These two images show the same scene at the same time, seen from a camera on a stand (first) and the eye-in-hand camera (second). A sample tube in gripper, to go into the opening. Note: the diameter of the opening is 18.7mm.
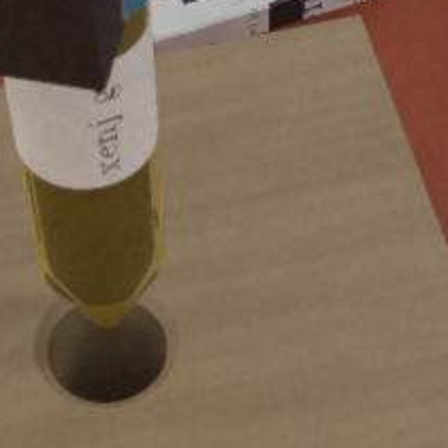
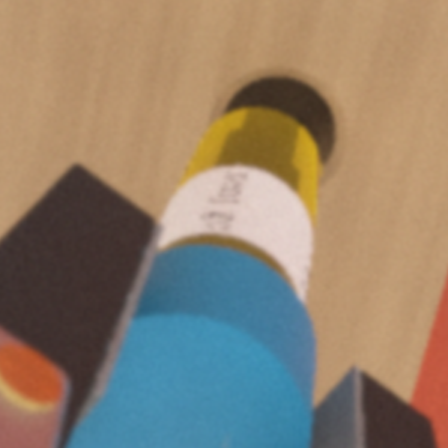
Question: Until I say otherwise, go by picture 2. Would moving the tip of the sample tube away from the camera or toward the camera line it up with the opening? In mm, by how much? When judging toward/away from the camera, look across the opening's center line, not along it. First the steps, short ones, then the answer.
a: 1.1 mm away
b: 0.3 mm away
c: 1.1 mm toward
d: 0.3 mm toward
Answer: Picture 2: tip at (266,136), opening at (277,135)
Picture 1: tip at (108,315), opening at (106,343)
Let g be the gap along the axis, d the offset away from picture 2's camera, and s the offset to the right in picture 2
s ≈ -1.7 mm
In picture 2 it looks 0.5 mm out along the axis: 0.31 g + 0.95 d + 0.01 s = 0.5
In picture 1 it looks 4.1 mm out along the axis: 0.5 g - 0.12 d - 0.86 s = 4.1
Solving: g = 5.0 mm, d = -1.1 mm
Answer: a
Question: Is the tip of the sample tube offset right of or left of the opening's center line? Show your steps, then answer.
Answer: Tip at (266,136), opening at (277,135)
Gap along the axis ≈ 5.1 mm
Pushed straight in, it lands at (268,126)
Its miss has a component of 10.6 px left
Scale that way ≈ 6.31 px/mm
Offset = 10.6 / 6.31 = 1.7 mm
Answer: left
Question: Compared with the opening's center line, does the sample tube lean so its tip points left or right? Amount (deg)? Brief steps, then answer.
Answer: Tip at (266,136)
50 mm back along its center line: (229,263)
If it were straight, that would be at (242,273)
The difference has a component of 14.0 px left
At about 8.88 px/mm, that's 14.0 / 8.88 = 1.6 mm
Its rear end leans asin(1.6 / 50) = 2° that way, so its tip points right
Answer: 2° right
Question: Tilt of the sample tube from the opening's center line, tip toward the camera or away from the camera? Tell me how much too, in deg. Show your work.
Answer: If it were straight, the sample tube would be seen about 18° from end-on
It's seen about 17° from end-on
Its rear end leans 18 - 17 = 1° toward the camera, so its tip points away from the camera
Answer: 1° away
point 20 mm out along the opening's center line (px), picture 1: (95,272)
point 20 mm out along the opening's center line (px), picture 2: (271,178)
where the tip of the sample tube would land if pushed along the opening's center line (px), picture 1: (110,332)
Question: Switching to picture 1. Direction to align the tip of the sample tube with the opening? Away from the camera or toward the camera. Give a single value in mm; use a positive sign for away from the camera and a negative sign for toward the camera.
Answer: -1.8
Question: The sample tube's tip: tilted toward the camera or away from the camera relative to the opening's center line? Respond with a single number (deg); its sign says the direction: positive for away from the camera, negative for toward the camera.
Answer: -2
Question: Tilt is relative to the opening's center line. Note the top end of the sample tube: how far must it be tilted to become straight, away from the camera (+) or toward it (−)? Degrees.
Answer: -2°
